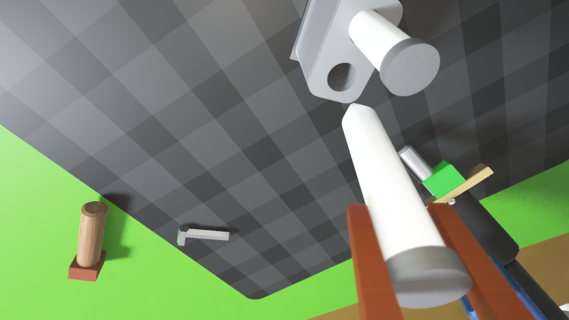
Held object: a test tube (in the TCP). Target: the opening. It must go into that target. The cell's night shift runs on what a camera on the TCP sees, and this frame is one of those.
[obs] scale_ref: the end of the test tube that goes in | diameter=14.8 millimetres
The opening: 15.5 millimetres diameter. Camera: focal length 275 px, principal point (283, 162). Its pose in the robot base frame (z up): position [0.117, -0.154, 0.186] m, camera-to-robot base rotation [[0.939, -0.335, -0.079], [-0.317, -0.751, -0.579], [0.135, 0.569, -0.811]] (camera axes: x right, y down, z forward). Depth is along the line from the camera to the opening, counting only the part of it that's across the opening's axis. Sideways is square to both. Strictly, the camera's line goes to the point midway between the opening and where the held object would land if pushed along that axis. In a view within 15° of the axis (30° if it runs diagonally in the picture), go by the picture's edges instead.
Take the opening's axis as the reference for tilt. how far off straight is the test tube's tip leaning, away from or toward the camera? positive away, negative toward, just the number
+6°
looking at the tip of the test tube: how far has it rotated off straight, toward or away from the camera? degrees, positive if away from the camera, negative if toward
+6°
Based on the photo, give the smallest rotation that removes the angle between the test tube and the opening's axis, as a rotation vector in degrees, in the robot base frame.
[5, 5, 1]
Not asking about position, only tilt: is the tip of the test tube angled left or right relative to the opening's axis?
Right
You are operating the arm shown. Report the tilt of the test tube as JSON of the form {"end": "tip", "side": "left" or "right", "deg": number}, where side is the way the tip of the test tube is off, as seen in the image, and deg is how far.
{"end": "tip", "side": "right", "deg": 3}
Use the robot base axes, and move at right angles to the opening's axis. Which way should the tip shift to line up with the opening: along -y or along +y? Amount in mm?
+y, 4.2 mm
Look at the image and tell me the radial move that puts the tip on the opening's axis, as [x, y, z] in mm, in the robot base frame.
[1.0, 4.2, 0.5]
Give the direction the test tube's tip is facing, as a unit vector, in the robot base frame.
[0.16, 0.02, -0.99]
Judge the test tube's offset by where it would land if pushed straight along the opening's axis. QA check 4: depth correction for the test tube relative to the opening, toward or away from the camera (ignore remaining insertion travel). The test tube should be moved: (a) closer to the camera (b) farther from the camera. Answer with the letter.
a
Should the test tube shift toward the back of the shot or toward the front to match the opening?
Toward the front
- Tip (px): (353, 106)
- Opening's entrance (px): (342, 77)
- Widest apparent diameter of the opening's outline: 32 px
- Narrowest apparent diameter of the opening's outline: 26 px
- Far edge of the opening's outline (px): (348, 88)
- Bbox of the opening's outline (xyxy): [327, 62, 357, 91]
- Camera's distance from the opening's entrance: 14.9 cm
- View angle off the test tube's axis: 30 degrees
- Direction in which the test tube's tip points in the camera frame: [0.01, -0.63, 0.78]
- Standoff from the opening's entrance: 21.6 mm
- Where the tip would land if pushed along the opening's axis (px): (341, 85)
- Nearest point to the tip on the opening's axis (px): (354, 98)
